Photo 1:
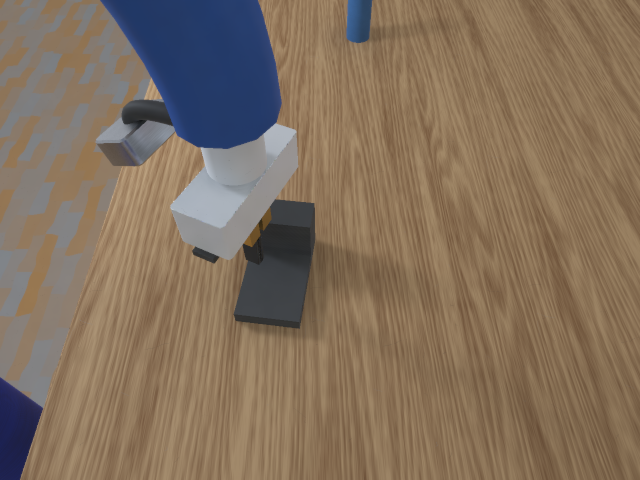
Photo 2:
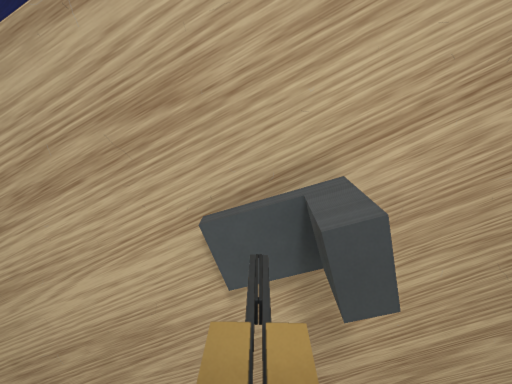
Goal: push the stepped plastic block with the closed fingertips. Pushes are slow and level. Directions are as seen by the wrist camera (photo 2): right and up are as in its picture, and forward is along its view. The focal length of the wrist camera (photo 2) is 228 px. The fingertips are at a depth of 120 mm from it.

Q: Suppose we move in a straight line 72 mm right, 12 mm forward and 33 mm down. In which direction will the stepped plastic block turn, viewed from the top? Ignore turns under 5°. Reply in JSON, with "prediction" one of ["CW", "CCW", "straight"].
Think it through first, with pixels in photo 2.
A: The push goes from [258, 264] to [383, 316].
In photo 2, it goes mostly right.
The center of mass is at [311, 242]. Projected to the push's height, it's at [322, 271].
The push's line passes below the center of mass.
Pushing right, below the center of mass, turns it counterclockwise.
Answer: {"prediction": "CCW"}

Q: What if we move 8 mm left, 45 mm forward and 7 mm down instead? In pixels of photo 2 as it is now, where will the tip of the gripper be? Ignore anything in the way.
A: [246, 255]

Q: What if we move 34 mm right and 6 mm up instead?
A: [323, 253]

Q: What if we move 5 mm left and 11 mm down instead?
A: [249, 285]

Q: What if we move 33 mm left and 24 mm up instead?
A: [196, 219]
